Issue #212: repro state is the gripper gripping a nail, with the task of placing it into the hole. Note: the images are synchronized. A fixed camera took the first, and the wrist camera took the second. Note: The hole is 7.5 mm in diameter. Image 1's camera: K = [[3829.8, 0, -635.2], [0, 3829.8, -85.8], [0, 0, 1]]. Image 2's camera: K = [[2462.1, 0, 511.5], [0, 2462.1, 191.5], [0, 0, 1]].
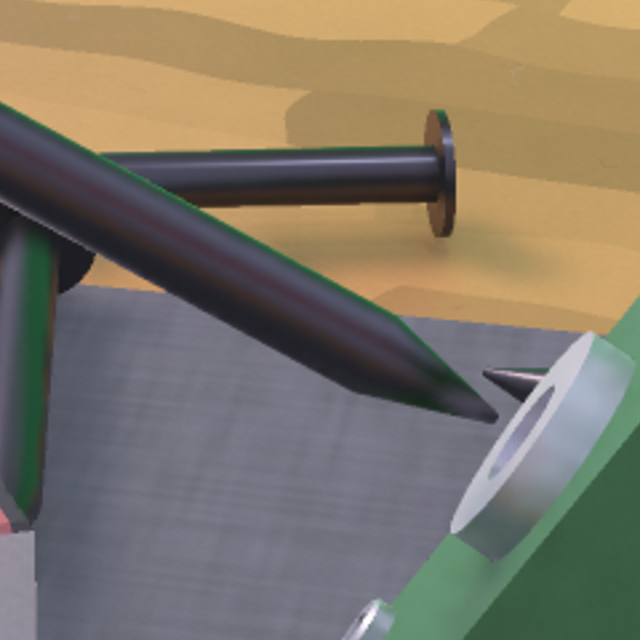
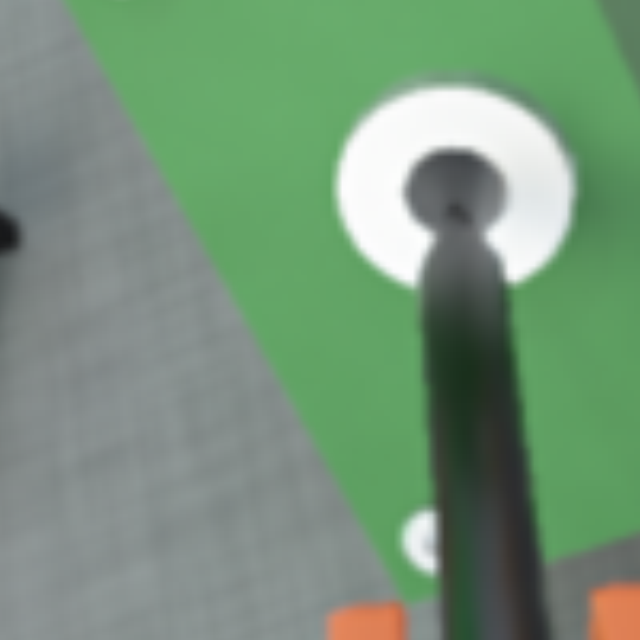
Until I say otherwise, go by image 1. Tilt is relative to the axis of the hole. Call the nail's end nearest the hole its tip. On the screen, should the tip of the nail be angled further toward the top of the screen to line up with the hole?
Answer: No

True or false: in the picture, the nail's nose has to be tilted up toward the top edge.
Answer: False

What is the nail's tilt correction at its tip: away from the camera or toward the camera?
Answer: The tip needs 5° toward the camera.

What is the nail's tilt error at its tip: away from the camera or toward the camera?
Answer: The tip is off by 5° away from the camera.
